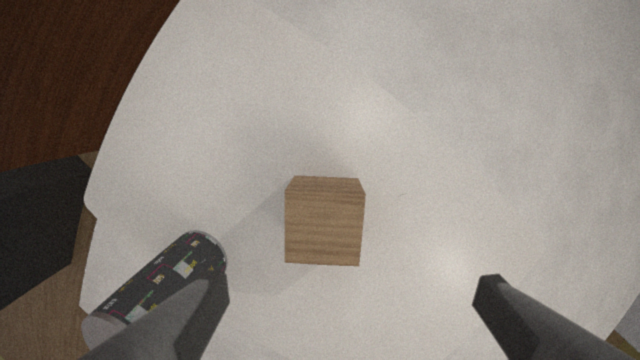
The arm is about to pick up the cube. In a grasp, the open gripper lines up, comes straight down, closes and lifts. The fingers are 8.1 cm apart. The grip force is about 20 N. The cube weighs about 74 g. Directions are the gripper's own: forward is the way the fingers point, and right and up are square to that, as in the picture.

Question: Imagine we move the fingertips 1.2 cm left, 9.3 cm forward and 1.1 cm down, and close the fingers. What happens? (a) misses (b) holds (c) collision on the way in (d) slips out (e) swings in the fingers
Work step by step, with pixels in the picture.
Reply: Open fingertips: (260, 222) and (389, 226)
Their height above the table: 5.2 cm
Way in: clear.
Between the pads: nothing. They close 0.3 cm short of it.
Answer: a
